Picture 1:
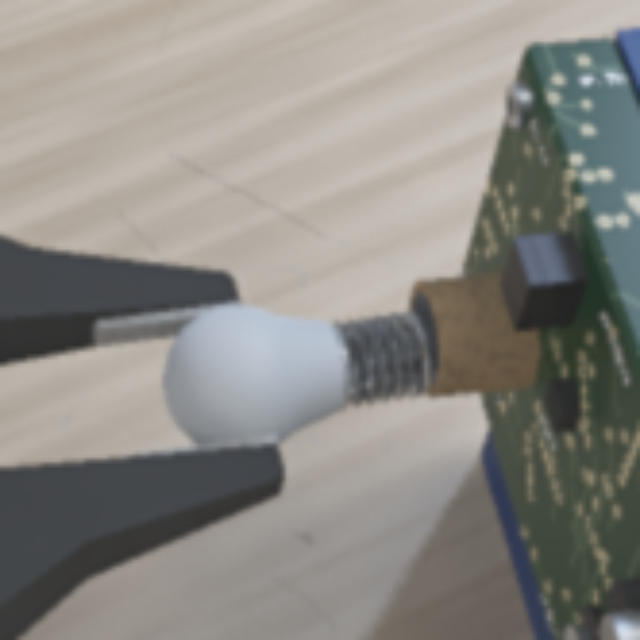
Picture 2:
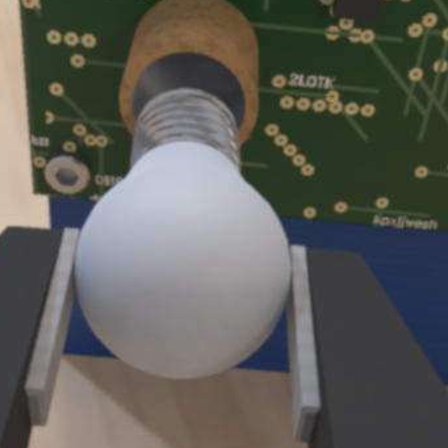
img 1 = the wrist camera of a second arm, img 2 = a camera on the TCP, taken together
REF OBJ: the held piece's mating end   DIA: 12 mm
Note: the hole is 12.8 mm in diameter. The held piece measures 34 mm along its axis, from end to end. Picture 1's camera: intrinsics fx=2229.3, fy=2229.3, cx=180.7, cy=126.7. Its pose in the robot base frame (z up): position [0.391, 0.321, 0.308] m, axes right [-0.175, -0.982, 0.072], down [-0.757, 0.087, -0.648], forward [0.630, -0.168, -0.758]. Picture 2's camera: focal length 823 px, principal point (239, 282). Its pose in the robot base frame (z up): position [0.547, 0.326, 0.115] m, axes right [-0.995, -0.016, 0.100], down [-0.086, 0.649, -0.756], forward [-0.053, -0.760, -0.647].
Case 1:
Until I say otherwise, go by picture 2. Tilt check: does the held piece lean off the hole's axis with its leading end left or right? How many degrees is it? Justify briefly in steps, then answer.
Leading end at (186, 132)
30 mm back along its center line: (182, 309)
If it were straight, that would be at (163, 308)
The difference has a component of 19.4 px right
At about 11.52 px/mm, that's 19.4 / 11.52 = 1.7 mm
Its back end leans asin(1.7 / 30) = 3° that way, so its leading end points left
=> 3° left
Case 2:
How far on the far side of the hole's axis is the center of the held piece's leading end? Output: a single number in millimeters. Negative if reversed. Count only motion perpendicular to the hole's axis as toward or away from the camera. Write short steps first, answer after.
Picture 2: leading end at (186, 132), hole at (188, 105)
Picture 1: leading end at (417, 353), hole at (424, 339)
Let g be the gap along the axis, d the offset away from picture 2's camera, and s the offset to the right in picture 2
s ≈ 0.1 mm
In picture 2 it looks 3.1 mm out along the axis: 0.48 g + 0.88 d = 3.1
In picture 1 it looks 1.2 mm out along the axis: 0.96 g + 0.23 d - 0.13 s = 1.2
Solving: g = 0.5 mm, d = 3.3 mm
=> 3.3
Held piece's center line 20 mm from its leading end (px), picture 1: (272, 375)
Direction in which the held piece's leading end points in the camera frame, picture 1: [0.97, -0.13, 0.20]
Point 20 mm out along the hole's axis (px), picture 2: (175, 208)
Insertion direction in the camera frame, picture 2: [0.02, -0.65, 0.76]
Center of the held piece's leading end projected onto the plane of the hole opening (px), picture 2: (186, 130)
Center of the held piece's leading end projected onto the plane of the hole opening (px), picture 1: (421, 353)
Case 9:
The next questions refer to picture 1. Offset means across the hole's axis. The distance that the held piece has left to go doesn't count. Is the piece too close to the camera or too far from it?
Too far
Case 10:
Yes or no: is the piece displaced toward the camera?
No
